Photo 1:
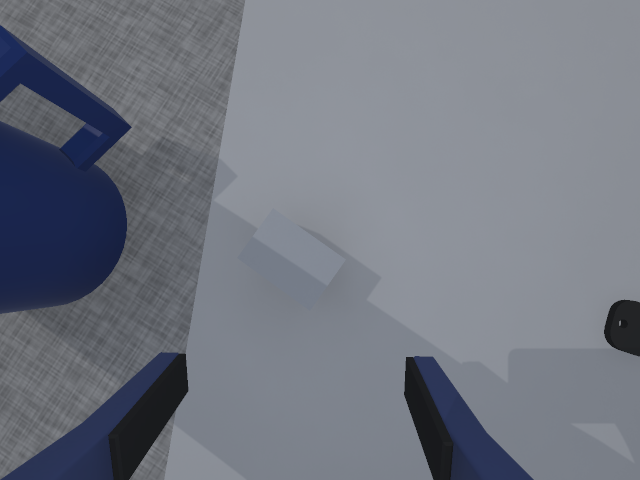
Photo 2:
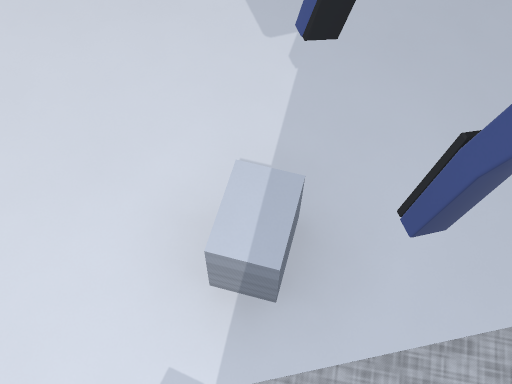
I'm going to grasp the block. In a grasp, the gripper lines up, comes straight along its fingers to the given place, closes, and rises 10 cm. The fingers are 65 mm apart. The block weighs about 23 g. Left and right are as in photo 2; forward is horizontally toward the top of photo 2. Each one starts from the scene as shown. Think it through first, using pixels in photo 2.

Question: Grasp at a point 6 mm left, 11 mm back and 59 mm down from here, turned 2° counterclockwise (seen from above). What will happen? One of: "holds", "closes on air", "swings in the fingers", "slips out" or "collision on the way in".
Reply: Open fingertips: (289, 168) and (361, 315)
Their height above the table: -1 mm
Way in: a finger hits the table at (382, 316).
Answer: collision on the way in

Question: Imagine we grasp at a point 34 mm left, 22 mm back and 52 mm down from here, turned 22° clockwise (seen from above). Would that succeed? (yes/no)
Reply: Open fingertips: (244, 348) and (251, 179)
Their height above the table: 6 mm
Way in: clear.
The fingers overlap it by 26 mm from their tips.
Width at the pads: 39 mm
Once gripped, the pads press on it head-on.
Weight: about 23 g
Center of mass: (256, 232)
The pads can hold that.
Answer: yes
